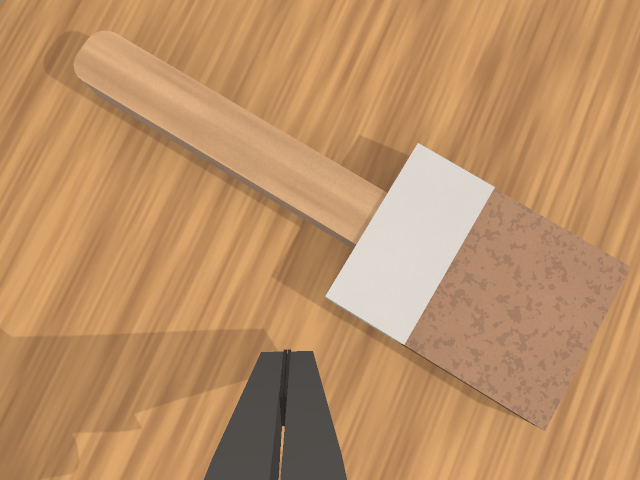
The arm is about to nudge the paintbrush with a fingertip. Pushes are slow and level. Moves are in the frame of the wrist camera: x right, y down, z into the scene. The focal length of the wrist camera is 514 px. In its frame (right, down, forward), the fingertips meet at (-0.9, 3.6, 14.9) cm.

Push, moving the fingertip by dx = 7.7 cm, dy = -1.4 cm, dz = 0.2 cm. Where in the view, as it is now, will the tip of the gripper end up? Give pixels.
(551, 314)

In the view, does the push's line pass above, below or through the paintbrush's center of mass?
Below it

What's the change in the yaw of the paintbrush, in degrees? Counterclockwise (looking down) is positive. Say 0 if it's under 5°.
19
